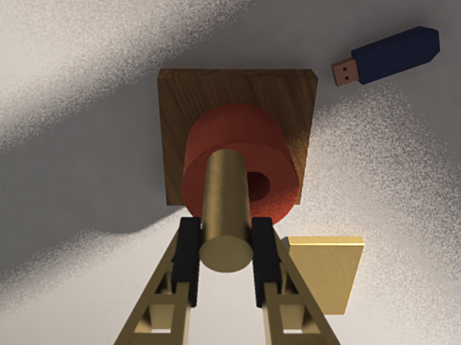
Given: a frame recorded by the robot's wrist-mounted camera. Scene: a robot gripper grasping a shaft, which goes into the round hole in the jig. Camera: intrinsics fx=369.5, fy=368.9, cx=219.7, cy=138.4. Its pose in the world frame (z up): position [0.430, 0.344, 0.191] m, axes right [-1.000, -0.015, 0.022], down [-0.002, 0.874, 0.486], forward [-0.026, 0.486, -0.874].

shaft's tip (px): (226, 165)
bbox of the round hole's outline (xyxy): [233, 171, 270, 201]
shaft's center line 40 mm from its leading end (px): (226, 248)
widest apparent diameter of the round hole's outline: 38 px
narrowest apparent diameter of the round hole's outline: 30 px
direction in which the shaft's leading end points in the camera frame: [0.02, -0.51, 0.86]
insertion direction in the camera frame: [-0.02, -0.49, 0.87]
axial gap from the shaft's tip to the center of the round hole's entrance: 21.6 mm
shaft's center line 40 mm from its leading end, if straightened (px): (231, 244)
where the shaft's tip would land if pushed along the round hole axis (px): (224, 137)
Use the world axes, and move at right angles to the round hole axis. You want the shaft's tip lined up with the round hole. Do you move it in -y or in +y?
+y
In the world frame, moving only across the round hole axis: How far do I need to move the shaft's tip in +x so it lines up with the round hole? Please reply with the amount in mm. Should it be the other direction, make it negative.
-13.0
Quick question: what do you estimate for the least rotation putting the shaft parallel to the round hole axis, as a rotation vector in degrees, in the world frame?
[2, -2, 0]
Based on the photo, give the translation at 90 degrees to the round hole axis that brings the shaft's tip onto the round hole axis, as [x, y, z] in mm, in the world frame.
[-13.0, 25.9, 0.0]
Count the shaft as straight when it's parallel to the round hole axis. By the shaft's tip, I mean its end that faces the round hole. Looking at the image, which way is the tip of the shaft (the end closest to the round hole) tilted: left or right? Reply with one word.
right
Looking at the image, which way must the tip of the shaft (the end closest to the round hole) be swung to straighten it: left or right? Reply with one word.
left
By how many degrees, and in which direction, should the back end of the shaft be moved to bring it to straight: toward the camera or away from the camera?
2°, toward the camera
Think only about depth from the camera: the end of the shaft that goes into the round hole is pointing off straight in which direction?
Toward the camera
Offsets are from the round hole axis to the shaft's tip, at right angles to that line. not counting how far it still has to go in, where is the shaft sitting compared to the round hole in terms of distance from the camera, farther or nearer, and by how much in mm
nearer, 27.5 mm
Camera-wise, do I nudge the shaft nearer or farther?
farther
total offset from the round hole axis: 29.0 mm
